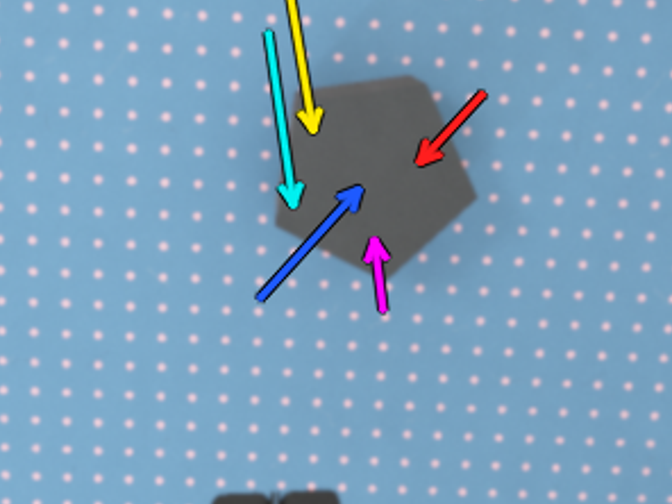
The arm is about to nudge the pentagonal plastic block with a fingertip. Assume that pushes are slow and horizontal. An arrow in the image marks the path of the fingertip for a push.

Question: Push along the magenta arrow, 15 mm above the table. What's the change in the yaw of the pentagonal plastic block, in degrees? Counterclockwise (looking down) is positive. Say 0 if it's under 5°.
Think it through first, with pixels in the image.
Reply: The push goes from (383, 309) to (374, 240).
In the image, it goes mostly up.
The center of mass is at (366, 169).
The push's line passes through the center of mass.
Pushing up, through the center of mass, slides it with almost no turn.
Answer: 0
